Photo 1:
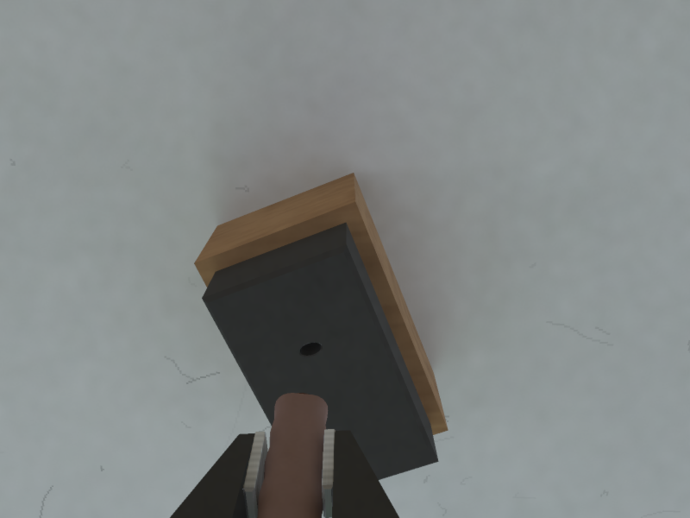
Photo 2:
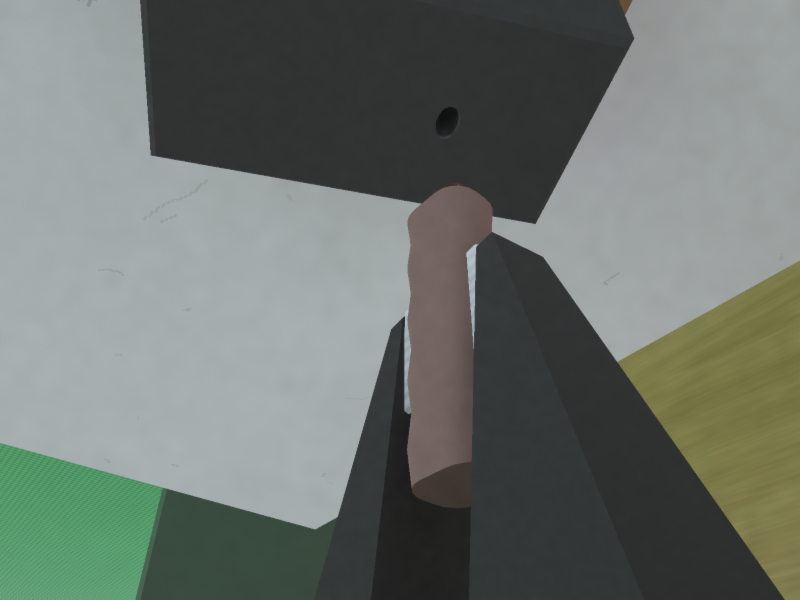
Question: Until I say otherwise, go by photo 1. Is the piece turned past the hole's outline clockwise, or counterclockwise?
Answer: clockwise
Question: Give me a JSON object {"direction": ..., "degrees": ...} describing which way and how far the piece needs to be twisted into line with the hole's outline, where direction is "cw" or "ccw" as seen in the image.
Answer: {"direction": "ccw", "degrees": 28}
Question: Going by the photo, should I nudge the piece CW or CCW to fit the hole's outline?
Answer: Nudge it 28° CCW.
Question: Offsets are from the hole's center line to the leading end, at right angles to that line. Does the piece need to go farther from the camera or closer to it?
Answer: Closer to the camera, by 1.5 mm.
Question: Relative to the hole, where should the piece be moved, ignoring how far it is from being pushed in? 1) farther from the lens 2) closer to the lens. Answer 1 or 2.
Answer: 2
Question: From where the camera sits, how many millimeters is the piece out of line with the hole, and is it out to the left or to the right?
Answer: 0.7 mm, to the left
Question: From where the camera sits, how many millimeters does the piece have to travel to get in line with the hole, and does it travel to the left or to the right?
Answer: 0.7 mm, to the right
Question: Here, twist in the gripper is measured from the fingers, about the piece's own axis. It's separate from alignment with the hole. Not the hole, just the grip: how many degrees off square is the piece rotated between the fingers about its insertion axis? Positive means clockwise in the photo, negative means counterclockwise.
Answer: 9°
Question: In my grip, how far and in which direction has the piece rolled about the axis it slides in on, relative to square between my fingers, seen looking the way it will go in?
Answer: 9° clockwise
